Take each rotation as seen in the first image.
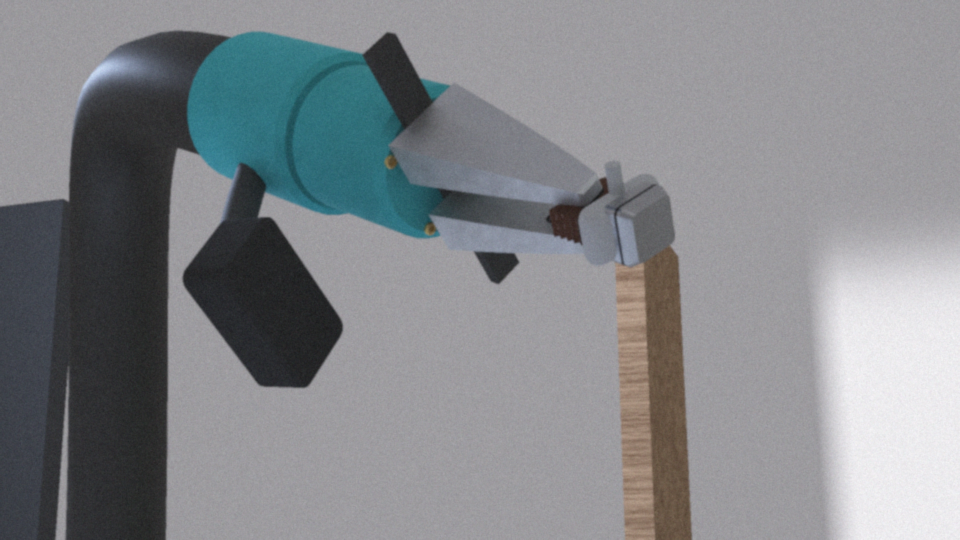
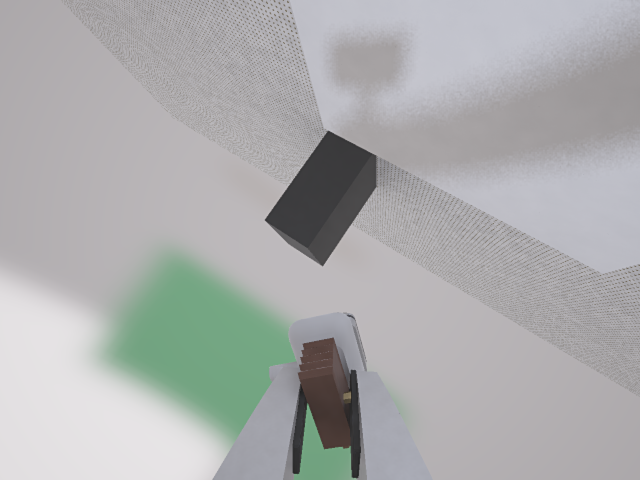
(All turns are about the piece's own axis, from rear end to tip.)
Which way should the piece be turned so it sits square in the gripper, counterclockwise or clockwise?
Counterclockwise

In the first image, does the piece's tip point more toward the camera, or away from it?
Toward

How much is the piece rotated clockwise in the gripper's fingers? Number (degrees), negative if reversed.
17
